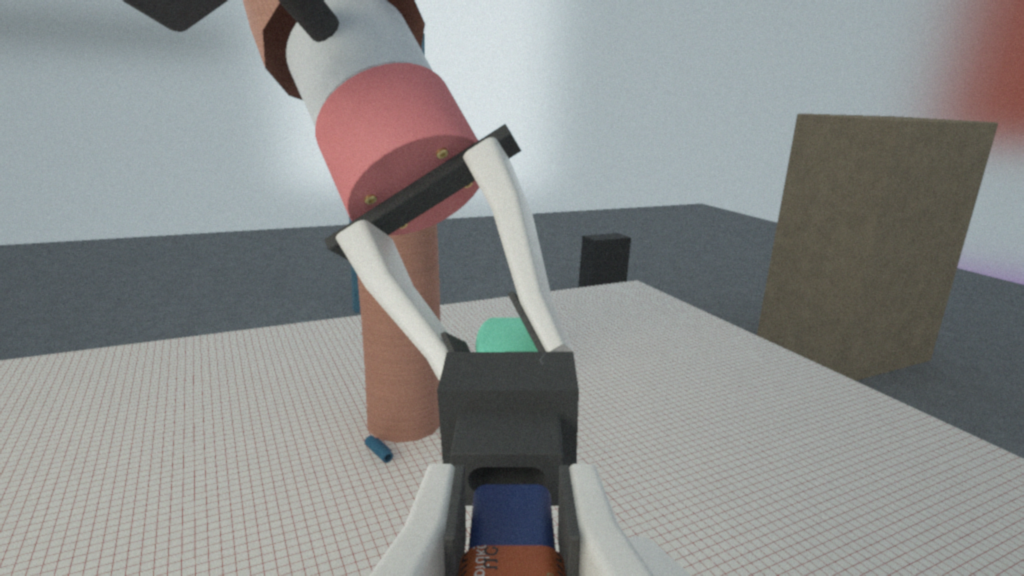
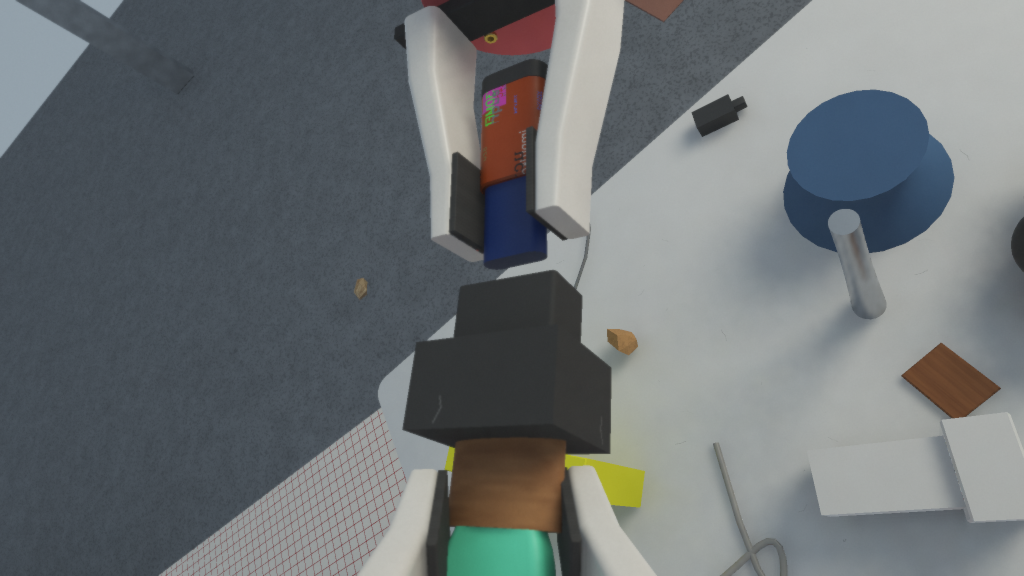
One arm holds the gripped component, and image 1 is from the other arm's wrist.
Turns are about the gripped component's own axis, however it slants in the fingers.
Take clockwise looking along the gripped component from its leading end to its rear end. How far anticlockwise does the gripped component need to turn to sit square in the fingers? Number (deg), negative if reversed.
30.5
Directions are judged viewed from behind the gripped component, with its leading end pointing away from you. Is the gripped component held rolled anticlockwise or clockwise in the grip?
Anticlockwise
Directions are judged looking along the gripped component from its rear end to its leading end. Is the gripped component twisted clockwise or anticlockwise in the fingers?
Anticlockwise
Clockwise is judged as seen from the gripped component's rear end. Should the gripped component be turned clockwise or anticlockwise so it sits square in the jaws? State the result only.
Clockwise
